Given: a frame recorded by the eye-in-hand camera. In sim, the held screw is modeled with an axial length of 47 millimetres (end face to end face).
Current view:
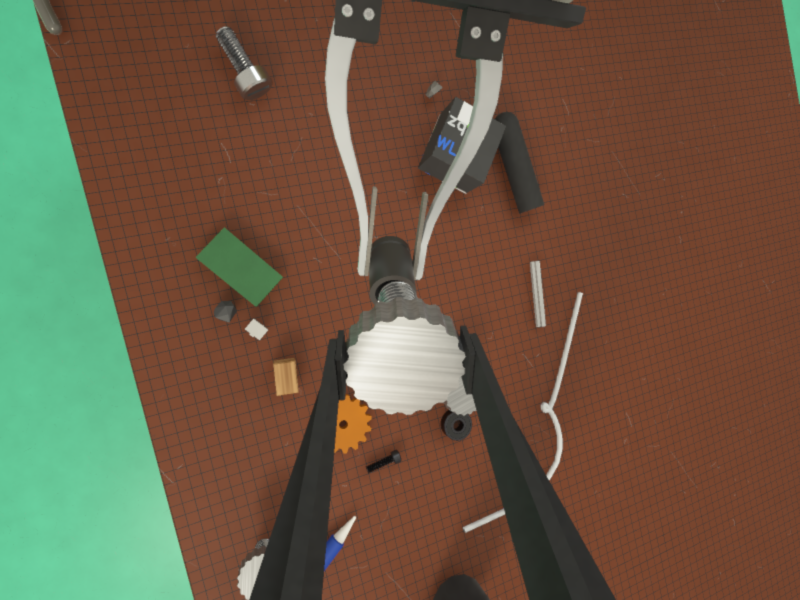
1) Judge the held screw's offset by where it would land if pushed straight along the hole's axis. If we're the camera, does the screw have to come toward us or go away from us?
away from us
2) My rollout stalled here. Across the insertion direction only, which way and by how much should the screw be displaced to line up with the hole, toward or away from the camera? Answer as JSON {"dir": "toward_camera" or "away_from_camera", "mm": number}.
{"dir": "away_from_camera", "mm": 11.6}
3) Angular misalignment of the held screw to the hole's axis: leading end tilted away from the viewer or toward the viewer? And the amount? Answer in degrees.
Away, 13.0 degrees
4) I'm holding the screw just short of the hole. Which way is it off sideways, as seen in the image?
Right.
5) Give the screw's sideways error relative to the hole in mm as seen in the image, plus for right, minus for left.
+1.7 mm
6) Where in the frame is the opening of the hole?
(393,293)
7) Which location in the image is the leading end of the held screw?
(397,297)
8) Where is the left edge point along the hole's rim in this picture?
(375,295)
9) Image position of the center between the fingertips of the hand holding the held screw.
(402,347)
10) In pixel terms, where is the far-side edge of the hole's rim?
(394,307)
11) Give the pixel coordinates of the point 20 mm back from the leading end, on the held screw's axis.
(400,324)
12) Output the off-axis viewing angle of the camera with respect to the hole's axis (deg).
41.2 degrees
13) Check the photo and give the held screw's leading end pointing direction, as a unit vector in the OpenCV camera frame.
[-0.06, -0.48, 0.87]
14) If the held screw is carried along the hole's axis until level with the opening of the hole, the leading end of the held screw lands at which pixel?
(394,273)
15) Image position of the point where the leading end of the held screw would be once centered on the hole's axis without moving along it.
(395,318)
